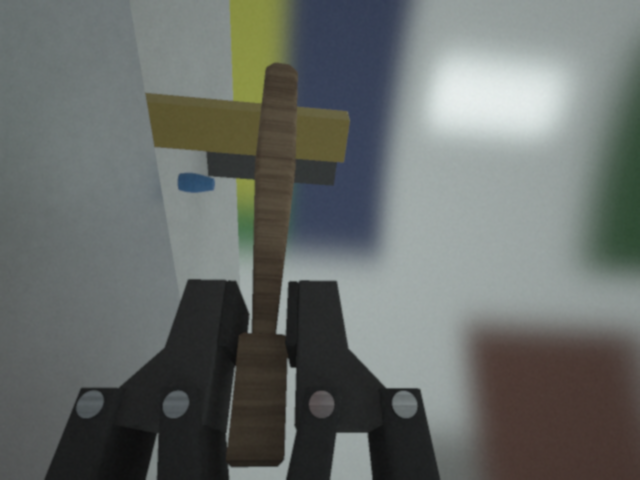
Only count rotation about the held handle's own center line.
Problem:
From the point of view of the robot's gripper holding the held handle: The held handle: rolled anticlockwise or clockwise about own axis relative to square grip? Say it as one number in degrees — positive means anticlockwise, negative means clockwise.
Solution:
-9

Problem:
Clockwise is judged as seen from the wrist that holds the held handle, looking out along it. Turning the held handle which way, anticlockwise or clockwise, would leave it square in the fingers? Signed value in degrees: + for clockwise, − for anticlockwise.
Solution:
-9

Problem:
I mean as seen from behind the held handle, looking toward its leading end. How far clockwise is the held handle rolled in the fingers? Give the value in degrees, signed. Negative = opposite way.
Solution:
+9
